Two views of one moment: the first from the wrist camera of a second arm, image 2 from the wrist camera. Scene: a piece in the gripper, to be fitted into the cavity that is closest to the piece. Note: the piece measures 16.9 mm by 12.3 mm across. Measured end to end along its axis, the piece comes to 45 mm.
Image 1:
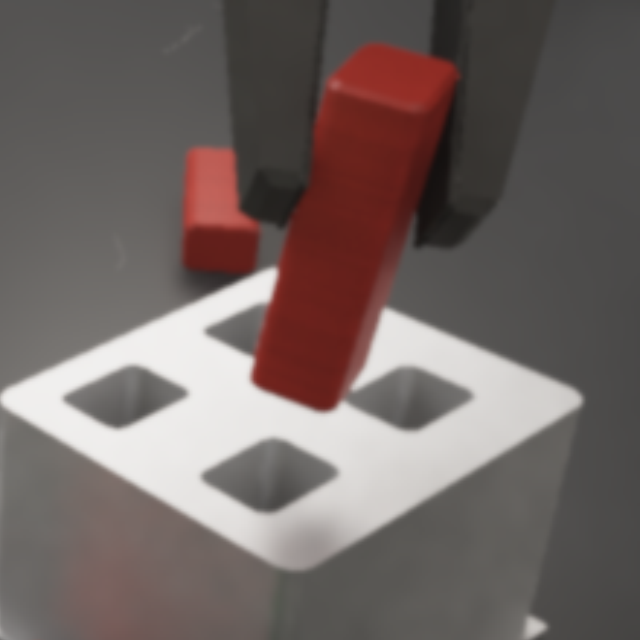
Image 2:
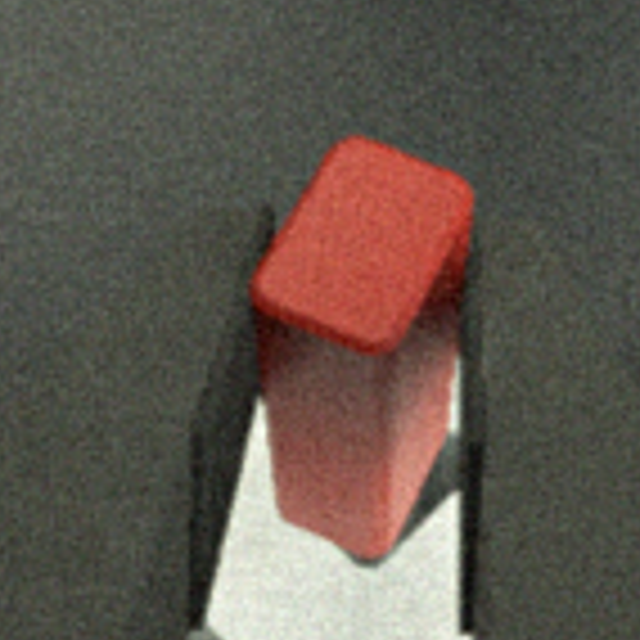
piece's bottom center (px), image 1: [306, 375]
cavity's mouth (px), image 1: [269, 474]
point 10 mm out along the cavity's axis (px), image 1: [278, 413]
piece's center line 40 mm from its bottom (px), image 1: [383, 111]
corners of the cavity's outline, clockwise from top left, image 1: [191, 476], [273, 432], [348, 471], [266, 519]
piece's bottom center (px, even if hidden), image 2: [363, 464]
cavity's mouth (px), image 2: [385, 476]
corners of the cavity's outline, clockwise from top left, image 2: [281, 489], [401, 379], [485, 463], [367, 580]
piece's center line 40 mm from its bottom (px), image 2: [364, 269]
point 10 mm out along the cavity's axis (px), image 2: [396, 444]
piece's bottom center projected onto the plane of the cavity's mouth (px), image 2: [349, 508]
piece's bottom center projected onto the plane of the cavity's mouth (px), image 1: [294, 461]

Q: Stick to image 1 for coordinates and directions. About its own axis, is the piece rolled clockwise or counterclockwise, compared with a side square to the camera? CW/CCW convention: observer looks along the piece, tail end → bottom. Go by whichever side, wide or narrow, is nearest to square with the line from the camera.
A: clockwise

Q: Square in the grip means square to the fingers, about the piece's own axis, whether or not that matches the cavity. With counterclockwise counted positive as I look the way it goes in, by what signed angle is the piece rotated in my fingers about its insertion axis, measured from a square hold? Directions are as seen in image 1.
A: -23°

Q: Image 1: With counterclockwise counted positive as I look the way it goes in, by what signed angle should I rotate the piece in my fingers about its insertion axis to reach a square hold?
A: 23°

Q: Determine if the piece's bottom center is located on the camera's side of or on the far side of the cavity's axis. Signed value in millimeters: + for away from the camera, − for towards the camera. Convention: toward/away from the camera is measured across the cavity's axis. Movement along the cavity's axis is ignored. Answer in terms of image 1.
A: 4

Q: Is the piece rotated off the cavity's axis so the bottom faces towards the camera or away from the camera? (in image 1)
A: away

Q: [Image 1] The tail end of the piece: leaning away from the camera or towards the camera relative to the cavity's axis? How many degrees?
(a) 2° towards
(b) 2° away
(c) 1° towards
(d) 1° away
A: a

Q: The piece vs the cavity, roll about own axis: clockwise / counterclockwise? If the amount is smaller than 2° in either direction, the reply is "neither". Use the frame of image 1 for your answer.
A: counterclockwise

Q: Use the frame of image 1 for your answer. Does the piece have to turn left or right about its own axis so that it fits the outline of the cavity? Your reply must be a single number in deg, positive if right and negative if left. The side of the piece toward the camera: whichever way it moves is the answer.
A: -20

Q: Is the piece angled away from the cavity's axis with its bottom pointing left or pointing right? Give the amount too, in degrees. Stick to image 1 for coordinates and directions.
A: left, 7°
